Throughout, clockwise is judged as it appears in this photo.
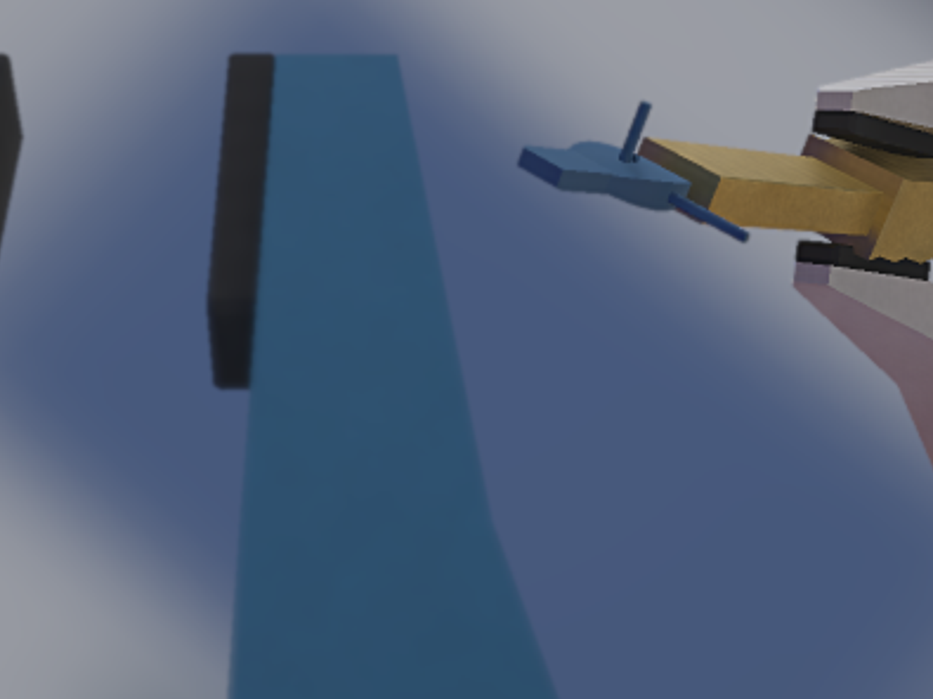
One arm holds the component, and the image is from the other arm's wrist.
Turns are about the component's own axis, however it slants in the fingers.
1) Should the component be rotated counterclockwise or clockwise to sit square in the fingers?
Counterclockwise

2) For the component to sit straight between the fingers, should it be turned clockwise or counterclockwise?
Counterclockwise
